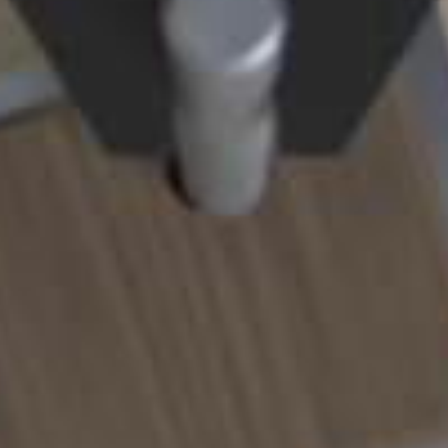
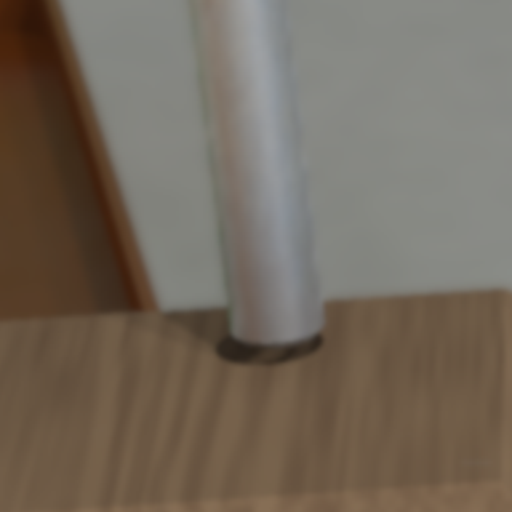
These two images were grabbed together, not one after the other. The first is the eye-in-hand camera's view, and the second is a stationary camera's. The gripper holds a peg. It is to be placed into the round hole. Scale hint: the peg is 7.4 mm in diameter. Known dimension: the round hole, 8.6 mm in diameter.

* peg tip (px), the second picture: (278, 333)
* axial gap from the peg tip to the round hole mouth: 1.5 mm
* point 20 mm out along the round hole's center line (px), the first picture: (206, 130)
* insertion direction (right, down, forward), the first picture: [0.00, -0.08, 1.00]
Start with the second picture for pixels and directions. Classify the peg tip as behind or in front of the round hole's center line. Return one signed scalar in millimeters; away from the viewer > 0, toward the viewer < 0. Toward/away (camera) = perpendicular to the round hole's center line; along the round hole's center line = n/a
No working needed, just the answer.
-1.7
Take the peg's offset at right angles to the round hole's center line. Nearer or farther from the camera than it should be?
nearer
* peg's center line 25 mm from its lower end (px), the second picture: (240, 25)
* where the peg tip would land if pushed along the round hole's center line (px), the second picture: (280, 351)
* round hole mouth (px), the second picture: (269, 344)
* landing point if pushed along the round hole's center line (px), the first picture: (223, 180)
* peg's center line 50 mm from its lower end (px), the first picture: (223, 68)
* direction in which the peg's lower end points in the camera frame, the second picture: [0.04, 0.88, 0.47]
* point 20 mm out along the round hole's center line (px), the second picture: (239, 102)
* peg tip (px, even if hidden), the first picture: (223, 178)
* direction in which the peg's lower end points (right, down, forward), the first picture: [0.00, -0.08, 1.00]
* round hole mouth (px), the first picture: (208, 166)
